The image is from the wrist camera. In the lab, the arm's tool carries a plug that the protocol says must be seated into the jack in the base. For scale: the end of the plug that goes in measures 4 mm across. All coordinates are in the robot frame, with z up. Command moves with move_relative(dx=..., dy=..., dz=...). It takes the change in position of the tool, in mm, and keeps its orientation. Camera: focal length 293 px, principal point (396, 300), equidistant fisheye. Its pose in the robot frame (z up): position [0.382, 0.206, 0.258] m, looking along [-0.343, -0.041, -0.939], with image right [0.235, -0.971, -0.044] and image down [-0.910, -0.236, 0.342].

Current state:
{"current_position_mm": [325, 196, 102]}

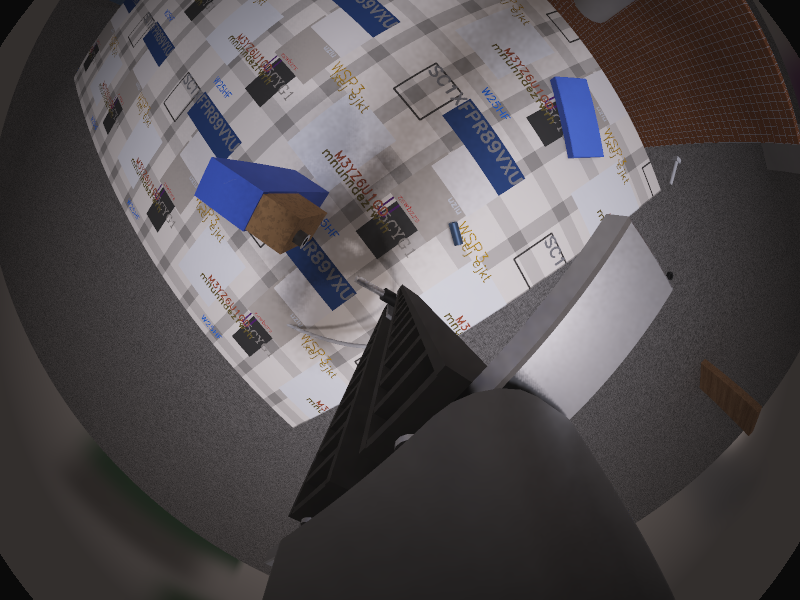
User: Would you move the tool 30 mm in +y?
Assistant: move_relative(dx=0, dy=30, dz=0)
